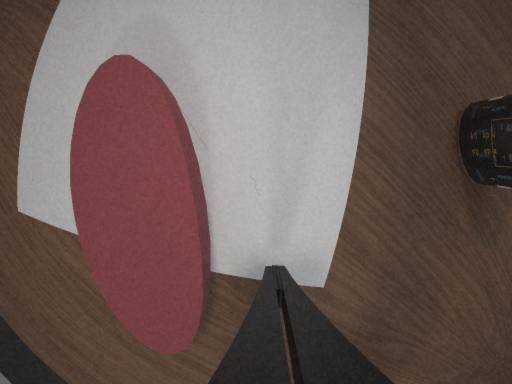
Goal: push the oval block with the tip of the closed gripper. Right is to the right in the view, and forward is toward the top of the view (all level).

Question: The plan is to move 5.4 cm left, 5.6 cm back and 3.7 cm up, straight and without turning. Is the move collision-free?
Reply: Yes.

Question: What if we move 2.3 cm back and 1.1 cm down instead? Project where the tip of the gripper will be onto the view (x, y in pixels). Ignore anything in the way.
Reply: (272, 297)
